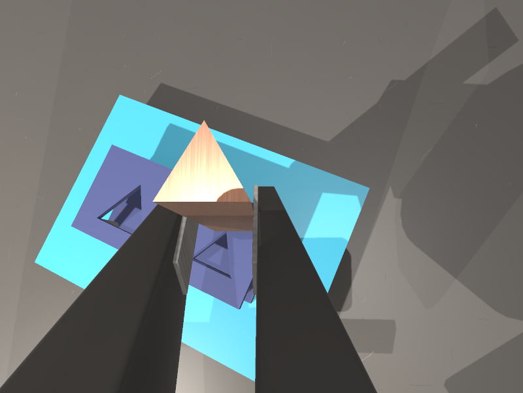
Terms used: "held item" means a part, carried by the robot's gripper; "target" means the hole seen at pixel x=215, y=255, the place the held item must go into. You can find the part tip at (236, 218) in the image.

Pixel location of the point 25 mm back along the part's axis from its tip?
(231, 212)
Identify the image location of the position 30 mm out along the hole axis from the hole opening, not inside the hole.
(192, 252)
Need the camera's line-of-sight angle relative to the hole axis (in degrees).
17
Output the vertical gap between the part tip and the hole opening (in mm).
1.9
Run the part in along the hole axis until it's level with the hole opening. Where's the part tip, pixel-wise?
(237, 219)
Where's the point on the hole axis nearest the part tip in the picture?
(214, 255)
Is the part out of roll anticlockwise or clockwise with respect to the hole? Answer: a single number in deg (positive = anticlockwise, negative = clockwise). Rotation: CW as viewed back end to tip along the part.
24
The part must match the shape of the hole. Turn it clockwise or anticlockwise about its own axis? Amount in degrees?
24 degrees clockwise
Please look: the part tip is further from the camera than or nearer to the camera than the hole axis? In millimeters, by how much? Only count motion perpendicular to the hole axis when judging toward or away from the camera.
4.2 mm nearer
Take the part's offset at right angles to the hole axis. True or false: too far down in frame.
False
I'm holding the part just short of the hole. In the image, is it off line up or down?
up
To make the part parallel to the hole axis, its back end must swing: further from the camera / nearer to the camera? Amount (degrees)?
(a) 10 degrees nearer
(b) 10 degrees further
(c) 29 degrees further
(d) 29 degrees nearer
b
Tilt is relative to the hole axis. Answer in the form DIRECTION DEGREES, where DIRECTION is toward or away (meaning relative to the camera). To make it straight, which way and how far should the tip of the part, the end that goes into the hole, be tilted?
toward 10
